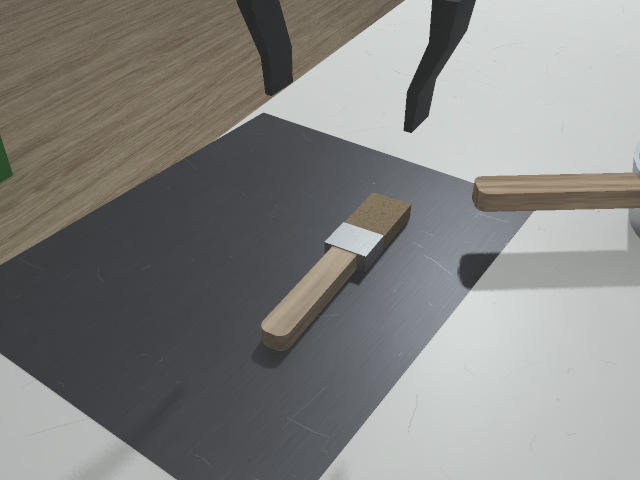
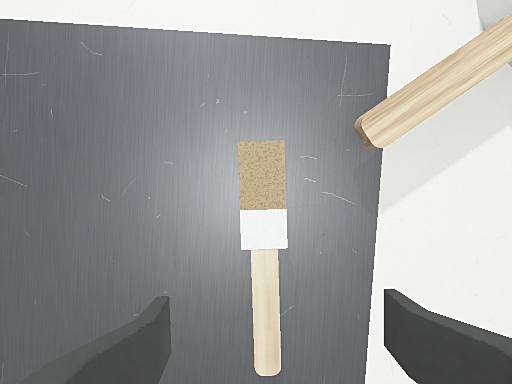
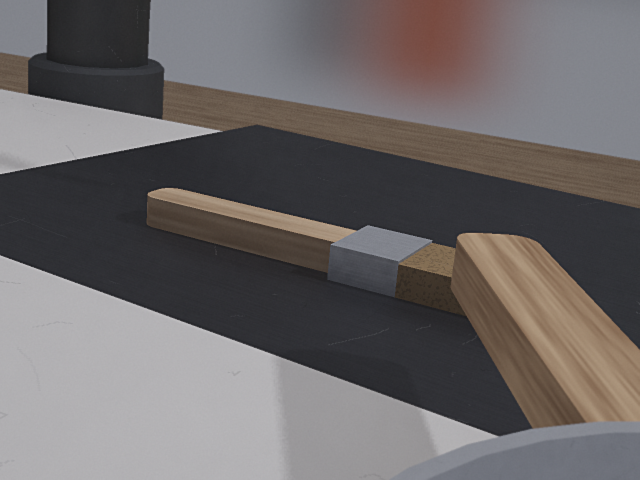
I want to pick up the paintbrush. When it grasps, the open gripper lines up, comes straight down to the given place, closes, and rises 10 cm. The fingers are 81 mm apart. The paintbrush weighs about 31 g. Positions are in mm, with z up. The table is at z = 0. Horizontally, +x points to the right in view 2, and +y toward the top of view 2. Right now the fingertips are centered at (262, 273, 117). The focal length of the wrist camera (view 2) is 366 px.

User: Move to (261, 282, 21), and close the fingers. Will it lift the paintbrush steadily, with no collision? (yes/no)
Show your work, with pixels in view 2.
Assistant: Open fingertips: (200, 248) and (326, 244)
Their height above the table: 21 mm
Way in: clear.
Between the pads: nothing. They close 8 mm short of it.
Answer: no

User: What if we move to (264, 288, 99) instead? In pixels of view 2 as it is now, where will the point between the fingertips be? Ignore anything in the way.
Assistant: (279, 269)

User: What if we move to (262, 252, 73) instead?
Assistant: (271, 326)

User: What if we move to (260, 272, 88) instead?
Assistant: (268, 298)

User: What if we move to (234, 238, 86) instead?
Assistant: (213, 369)

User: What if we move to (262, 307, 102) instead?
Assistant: (274, 227)

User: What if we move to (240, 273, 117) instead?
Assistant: (220, 321)

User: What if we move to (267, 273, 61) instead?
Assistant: (278, 278)

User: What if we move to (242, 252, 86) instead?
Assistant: (229, 339)
